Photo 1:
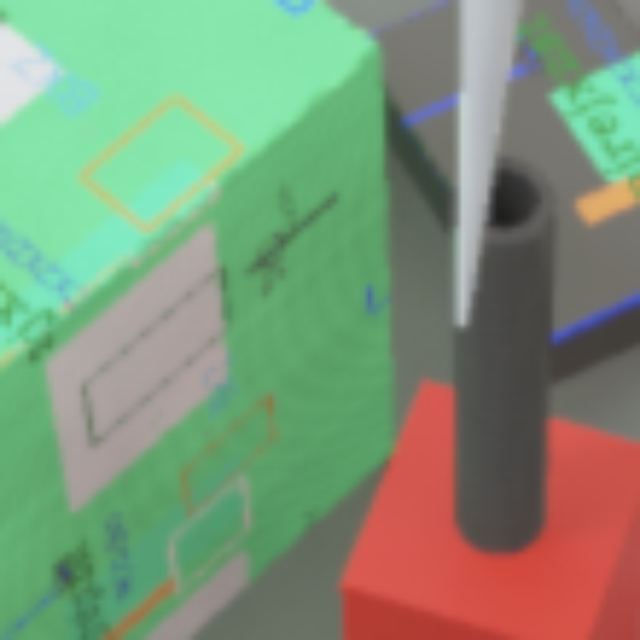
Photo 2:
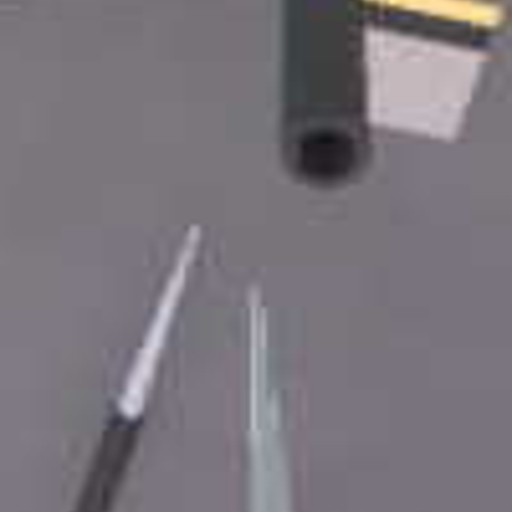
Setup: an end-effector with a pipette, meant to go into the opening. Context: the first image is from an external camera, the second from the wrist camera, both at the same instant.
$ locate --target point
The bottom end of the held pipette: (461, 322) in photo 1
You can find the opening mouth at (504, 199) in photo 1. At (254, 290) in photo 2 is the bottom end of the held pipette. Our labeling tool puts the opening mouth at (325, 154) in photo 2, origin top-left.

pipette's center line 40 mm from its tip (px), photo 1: (487, 51)

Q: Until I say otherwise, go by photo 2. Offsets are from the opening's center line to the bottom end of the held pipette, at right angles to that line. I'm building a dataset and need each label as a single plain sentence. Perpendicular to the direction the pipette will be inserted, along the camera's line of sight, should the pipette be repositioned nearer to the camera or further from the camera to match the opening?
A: It should be repositioned nearer to the camera.

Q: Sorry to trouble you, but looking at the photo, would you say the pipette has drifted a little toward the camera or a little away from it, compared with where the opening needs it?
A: away
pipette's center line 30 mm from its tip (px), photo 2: (269, 470)
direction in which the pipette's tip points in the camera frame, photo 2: [-0.06, -0.69, 0.72]
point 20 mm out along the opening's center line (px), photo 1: (505, 76)

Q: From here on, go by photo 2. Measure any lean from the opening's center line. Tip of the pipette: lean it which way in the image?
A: Right
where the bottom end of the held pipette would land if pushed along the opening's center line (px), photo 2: (255, 264)
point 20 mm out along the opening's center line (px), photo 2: (327, 269)
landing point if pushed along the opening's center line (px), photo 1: (461, 349)

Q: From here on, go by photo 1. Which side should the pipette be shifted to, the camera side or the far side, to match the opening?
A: The far side, 16.8 mm.

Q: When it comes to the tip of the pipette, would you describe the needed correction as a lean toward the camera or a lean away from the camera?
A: Away
